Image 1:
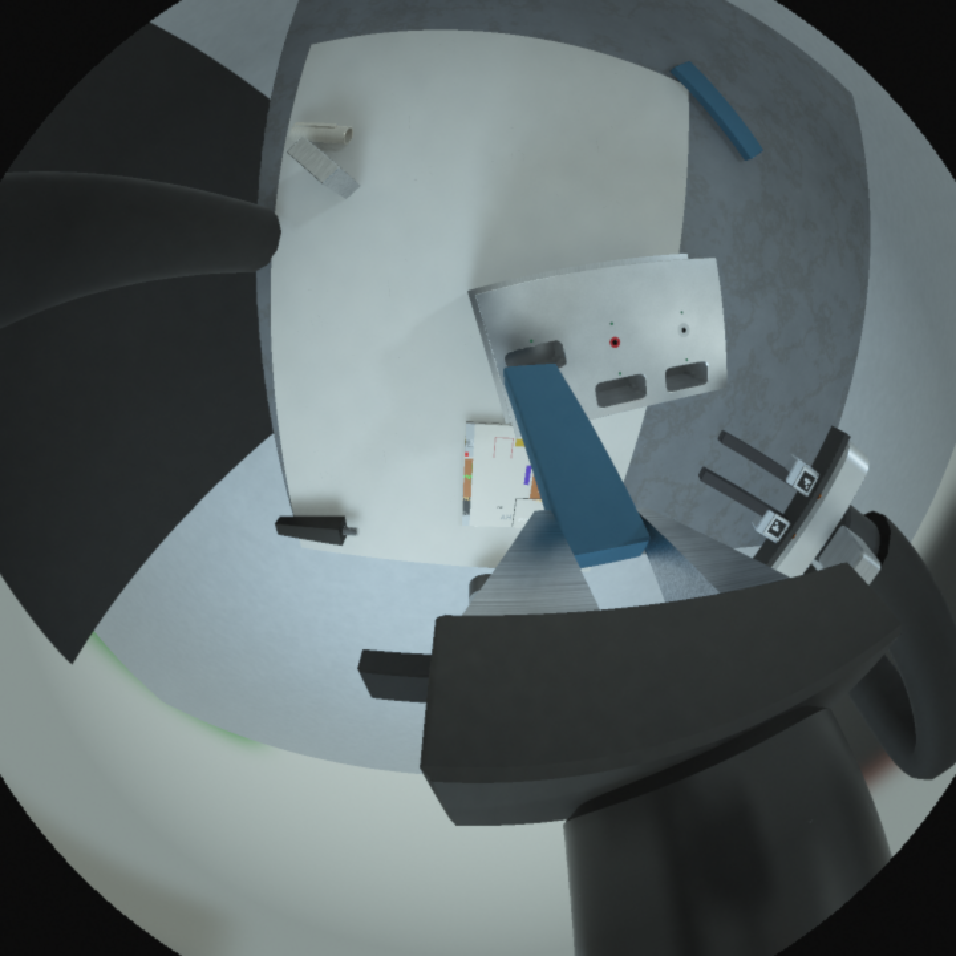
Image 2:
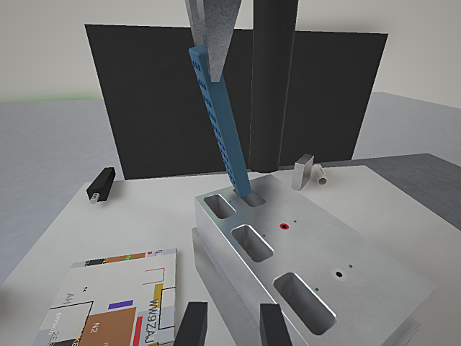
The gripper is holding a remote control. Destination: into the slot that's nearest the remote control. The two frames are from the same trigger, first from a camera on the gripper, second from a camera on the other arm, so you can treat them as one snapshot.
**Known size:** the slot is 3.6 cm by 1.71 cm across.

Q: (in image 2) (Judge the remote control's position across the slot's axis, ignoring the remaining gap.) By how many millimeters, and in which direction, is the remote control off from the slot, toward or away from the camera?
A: 2.3 mm away from the camera
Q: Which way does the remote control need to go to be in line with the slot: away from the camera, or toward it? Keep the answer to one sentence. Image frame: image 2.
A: It needs to go toward the camera.
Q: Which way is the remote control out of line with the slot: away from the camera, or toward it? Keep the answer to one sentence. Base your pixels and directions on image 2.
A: It is out of line away from the camera.
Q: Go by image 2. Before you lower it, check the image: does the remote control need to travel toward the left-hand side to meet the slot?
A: No
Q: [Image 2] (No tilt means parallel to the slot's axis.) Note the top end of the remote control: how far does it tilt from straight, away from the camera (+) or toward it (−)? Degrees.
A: -11°
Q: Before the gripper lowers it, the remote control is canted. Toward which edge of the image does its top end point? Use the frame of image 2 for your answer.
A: Left
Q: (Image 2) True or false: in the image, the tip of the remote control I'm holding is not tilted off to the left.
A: True
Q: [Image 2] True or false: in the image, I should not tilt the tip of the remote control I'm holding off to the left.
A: False
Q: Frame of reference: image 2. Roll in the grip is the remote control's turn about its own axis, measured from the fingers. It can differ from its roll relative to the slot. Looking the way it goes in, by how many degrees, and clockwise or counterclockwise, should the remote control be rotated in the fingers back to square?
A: It should be rotated 3° clockwise back to square.
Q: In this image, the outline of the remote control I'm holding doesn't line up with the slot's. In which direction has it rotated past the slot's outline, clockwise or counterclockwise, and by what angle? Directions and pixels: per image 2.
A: Clockwise, 12°.
